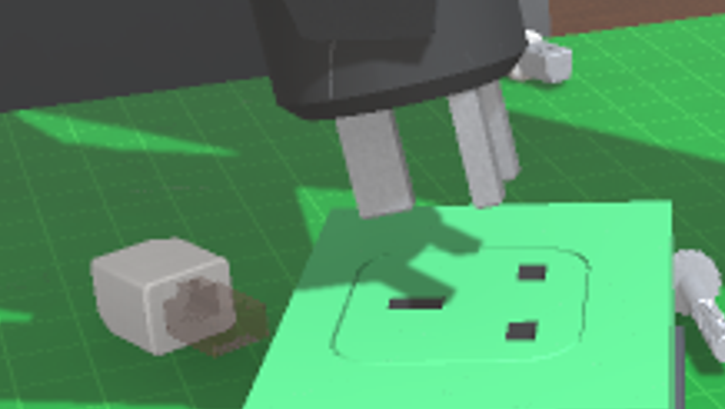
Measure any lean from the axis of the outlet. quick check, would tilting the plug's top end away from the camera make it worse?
yes
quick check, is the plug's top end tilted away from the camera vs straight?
yes
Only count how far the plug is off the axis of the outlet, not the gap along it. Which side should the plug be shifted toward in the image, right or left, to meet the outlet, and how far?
Right, 2.9 mm
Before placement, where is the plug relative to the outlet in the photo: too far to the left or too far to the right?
It's too far to the left.
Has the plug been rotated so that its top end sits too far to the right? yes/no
no
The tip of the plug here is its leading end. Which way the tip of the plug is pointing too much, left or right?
It points too much to the right.
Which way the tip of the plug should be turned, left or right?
It should be turned to the left.
